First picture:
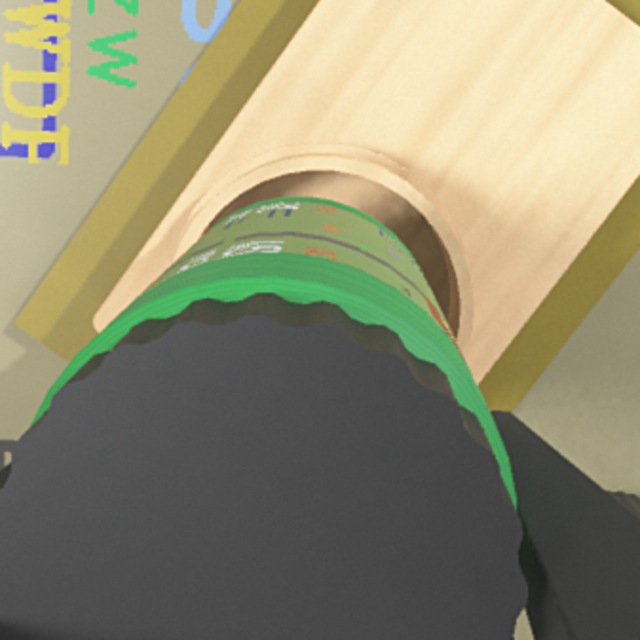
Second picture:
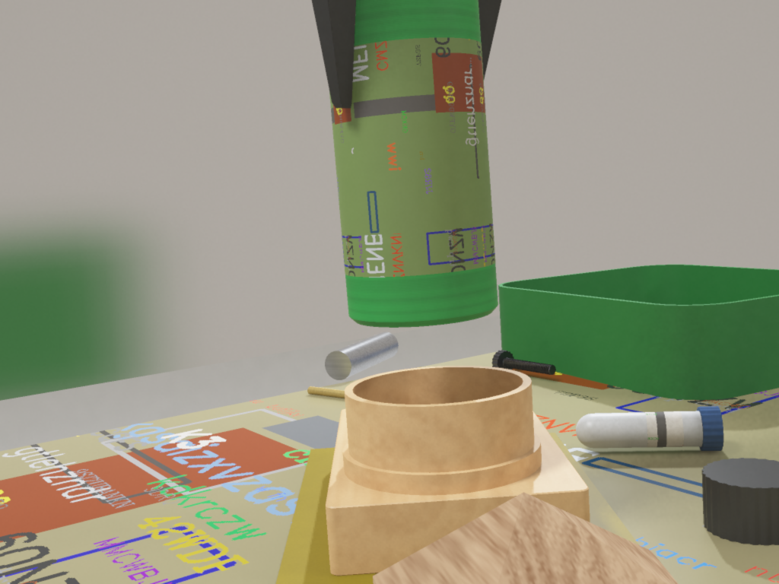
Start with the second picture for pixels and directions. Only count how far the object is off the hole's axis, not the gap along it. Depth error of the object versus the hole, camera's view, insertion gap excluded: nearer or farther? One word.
nearer
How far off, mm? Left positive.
3.0 mm
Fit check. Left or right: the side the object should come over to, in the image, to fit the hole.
Right
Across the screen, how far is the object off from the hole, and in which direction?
3.0 mm to the left
